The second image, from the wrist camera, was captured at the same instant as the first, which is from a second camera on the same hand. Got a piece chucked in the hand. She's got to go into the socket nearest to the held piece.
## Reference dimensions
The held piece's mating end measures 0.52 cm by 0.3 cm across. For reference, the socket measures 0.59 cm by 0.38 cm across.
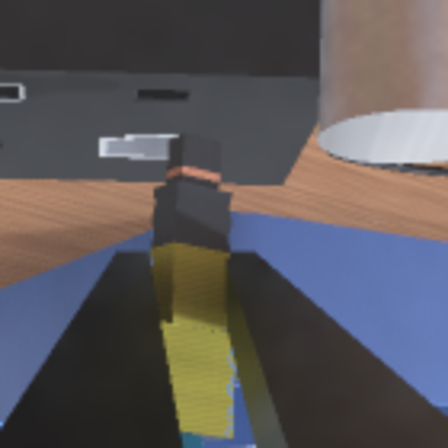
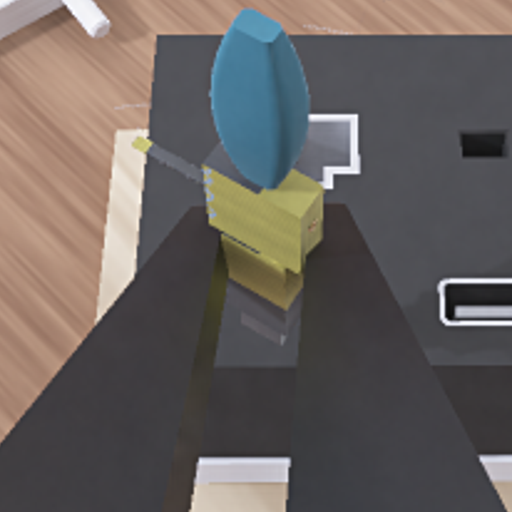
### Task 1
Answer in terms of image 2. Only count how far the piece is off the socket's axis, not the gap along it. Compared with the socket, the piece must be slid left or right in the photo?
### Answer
Right

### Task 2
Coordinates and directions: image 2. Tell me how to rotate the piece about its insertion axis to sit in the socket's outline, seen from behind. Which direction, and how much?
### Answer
Counterclockwise, 31 degrees

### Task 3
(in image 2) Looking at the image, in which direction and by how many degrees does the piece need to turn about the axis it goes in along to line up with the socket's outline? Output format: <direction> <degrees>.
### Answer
counterclockwise 31

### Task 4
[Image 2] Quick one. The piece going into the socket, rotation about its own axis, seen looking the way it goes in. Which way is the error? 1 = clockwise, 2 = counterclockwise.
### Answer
1

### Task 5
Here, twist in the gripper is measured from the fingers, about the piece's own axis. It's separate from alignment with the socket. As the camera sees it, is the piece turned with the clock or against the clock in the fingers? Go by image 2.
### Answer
with

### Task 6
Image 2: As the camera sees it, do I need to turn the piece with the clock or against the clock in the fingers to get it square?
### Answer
against

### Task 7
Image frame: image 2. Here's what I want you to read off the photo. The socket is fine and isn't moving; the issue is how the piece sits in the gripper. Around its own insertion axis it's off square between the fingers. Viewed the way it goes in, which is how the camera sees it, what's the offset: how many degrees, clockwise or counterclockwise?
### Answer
31 degrees clockwise

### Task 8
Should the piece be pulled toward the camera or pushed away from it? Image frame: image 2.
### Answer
pushed

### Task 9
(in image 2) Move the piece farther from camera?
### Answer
Yes

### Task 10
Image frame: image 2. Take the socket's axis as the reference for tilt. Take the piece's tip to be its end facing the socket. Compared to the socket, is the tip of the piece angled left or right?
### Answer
Left.

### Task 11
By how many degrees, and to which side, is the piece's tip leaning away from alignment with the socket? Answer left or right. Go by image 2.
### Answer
2 degrees, left

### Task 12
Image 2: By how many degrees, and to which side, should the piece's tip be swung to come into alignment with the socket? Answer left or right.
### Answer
2 degrees, right
